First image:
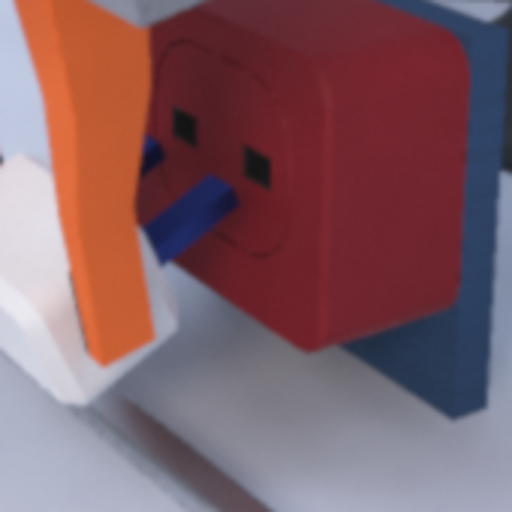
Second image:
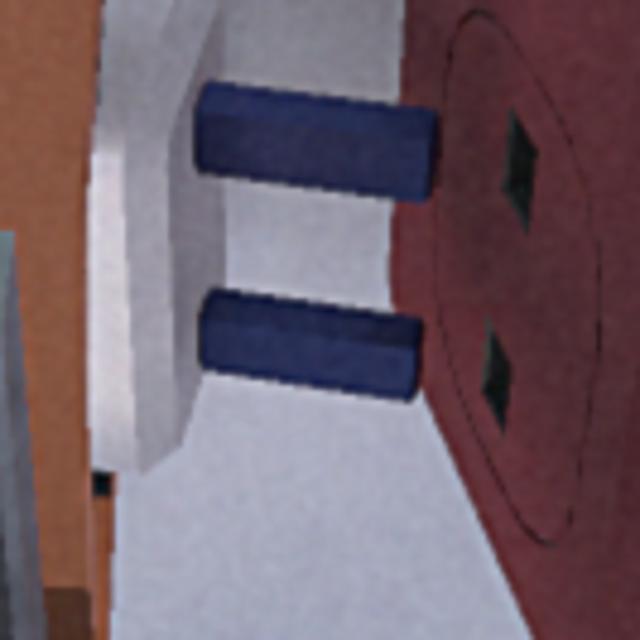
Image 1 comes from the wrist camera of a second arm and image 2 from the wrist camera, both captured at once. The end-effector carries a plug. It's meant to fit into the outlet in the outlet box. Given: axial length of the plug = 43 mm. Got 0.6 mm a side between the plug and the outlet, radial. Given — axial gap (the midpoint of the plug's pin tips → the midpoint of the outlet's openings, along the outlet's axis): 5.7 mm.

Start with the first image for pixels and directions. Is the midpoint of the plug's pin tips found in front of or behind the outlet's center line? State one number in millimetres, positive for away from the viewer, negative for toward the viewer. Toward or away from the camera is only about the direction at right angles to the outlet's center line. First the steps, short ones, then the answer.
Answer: The first image: leading end at (189, 164), outlet at (219, 146)
The second image: leading end at (429, 263), outlet at (507, 278)
Let g be the gap along the axis, d the offset away from the first image's camera, and s the offset downward in the first image
s ≈ 1.8 mm
In the first image it looks 5.7 mm out along the axis: 0.85 g + 0.53 d = 5.7
In the second image it looks -2.1 mm across the axis (down is positive): -0.95 d - 0.31 s = -2.1
Solving: g = 5.7 mm, d = 1.6 mm
Answer: +1.6
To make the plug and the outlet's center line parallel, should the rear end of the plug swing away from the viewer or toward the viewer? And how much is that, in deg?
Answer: toward, 12°
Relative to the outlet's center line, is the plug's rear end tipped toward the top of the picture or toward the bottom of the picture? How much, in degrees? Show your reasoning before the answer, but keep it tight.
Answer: Leading end at (189, 164)
30 mm back along its center line: (53, 271)
If it were straight, that would be at (36, 202)
The difference has a component of 72.1 px toward the bottom of the picture
At about 6.17 px/mm, that's 72.1 / 6.17 = 11.7 mm
Its rear end leans asin(11.7 / 30) = 23° that way, so its leading end points toward the top of the picture
Answer: down, 23°
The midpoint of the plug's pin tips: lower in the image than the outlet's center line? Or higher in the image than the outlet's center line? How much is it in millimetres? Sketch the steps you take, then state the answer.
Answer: Leading end at (189, 164), outlet at (219, 146)
Gap along the axis ≈ 5.7 mm
Pushed straight in, it lands at (216, 158)
Its miss has a component of 10.6 px toward the bottom of the picture
Scale that way ≈ 5.83 px/mm
Offset = 10.6 / 5.83 = 1.8 mm
Answer: lower, 1.8 mm
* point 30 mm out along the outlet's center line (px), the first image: (68, 182)
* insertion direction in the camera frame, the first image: [0.84, -0.13, 0.53]
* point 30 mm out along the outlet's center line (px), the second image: (134, 341)
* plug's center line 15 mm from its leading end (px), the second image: (243, 237)
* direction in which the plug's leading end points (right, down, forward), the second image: [0.98, 0.12, -0.18]
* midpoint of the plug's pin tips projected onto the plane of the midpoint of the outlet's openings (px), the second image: (497, 252)
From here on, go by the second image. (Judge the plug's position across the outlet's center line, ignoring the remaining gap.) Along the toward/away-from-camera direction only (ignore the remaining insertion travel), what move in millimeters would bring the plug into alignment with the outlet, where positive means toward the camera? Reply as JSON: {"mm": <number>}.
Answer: {"mm": 1.2}
